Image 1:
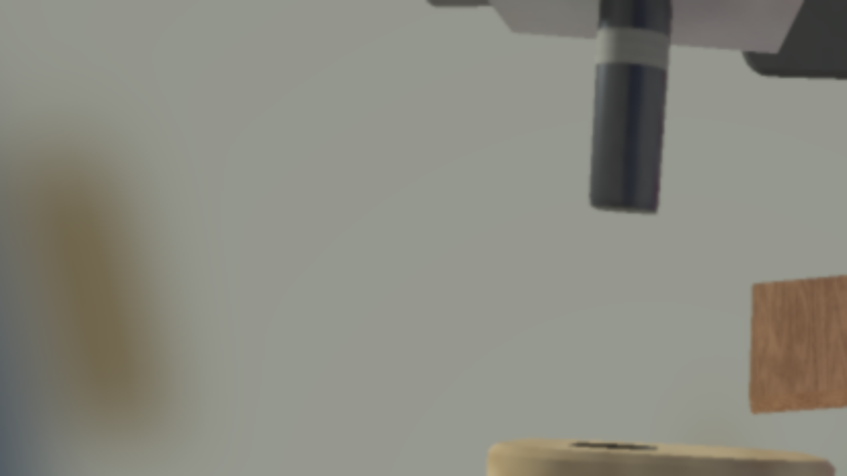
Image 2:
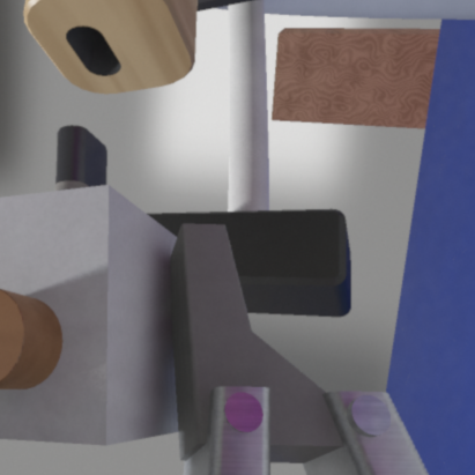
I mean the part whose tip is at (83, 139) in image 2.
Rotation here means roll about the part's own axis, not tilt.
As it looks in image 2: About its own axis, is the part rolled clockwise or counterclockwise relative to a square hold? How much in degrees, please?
Counterclockwise, 25°
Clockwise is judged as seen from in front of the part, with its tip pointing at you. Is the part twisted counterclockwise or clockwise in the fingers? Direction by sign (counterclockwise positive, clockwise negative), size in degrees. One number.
-25
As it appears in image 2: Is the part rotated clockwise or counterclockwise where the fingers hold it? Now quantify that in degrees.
Counterclockwise, 25°
